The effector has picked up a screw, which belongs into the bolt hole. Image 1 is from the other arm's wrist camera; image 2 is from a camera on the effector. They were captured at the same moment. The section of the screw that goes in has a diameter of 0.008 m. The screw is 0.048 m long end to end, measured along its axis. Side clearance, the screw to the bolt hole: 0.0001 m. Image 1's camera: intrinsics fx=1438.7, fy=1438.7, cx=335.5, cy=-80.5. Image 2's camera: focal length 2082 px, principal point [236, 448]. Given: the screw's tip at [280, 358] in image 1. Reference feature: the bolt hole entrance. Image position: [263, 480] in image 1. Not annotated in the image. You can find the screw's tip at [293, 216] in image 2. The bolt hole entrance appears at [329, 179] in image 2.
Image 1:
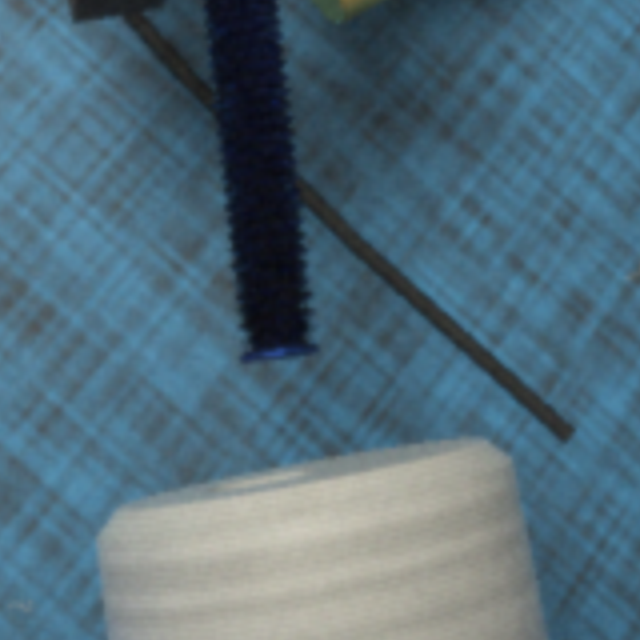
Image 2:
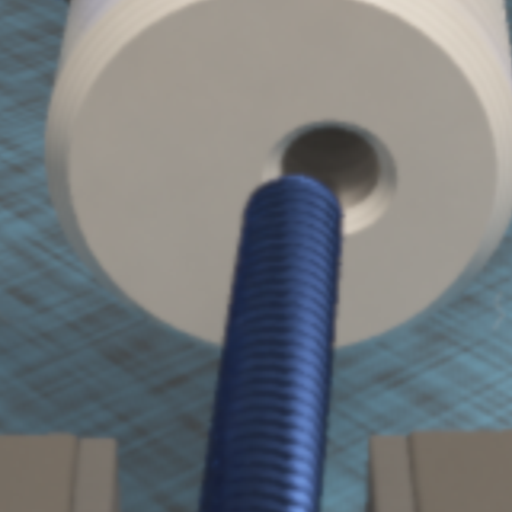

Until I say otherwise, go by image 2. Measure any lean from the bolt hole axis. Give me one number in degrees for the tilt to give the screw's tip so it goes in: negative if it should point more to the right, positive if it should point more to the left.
+3°

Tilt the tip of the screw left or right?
Left

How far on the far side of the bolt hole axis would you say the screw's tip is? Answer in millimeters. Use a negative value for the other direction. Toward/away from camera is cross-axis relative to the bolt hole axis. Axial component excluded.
-3.2
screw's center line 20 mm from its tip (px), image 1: [257, 147]
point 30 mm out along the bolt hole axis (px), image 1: [215, 161]
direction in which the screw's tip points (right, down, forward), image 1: [0.13, 0.94, -0.32]
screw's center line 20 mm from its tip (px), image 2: [274, 378]
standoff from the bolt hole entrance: 10.4 mm
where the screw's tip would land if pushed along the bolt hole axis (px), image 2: [295, 145]
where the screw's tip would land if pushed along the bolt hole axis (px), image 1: [298, 475]
